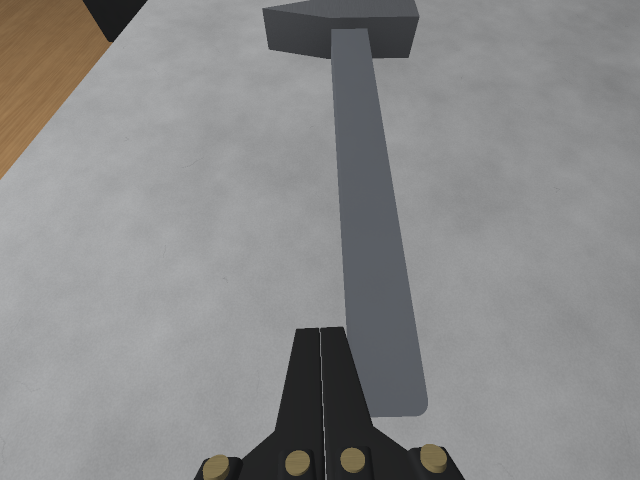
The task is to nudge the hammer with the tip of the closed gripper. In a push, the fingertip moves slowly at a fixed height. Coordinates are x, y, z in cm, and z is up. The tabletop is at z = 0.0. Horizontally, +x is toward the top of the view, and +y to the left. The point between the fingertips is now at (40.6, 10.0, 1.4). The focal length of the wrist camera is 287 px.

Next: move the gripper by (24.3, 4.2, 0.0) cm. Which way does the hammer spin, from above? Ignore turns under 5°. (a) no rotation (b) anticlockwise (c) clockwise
c

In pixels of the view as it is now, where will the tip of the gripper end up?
(265, 13)

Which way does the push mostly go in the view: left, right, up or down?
up
